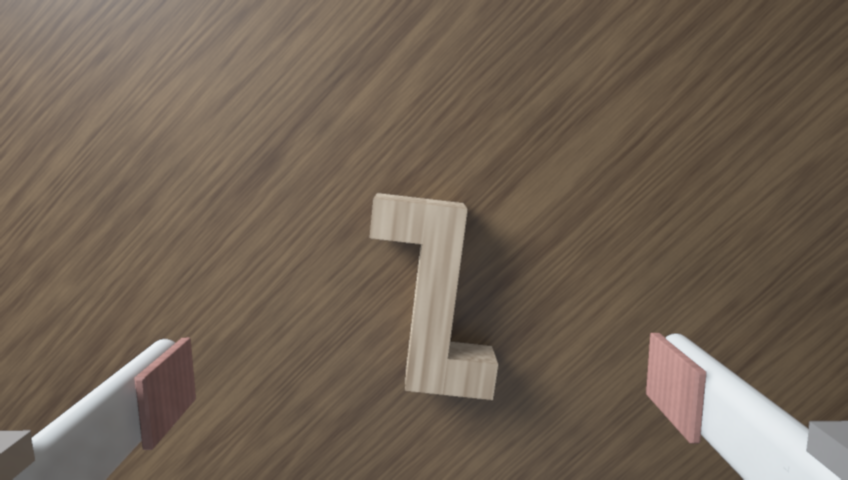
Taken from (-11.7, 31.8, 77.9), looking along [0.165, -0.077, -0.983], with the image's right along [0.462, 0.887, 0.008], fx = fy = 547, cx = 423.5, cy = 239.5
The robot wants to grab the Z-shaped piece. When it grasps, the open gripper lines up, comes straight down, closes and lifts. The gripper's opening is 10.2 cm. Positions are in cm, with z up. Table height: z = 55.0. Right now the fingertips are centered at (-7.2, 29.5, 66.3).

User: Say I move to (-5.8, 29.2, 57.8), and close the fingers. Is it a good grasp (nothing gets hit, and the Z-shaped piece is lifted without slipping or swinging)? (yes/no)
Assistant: no

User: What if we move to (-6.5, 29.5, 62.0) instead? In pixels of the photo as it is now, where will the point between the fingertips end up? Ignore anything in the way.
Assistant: (432, 328)

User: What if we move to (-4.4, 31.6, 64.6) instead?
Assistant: (544, 392)

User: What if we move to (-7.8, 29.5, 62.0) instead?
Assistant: (411, 290)

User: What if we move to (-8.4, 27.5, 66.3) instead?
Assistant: (320, 361)

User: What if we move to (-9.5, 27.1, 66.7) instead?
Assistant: (273, 331)

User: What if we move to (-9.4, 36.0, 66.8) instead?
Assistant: (660, 141)

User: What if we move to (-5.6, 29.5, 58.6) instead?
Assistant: (441, 317)
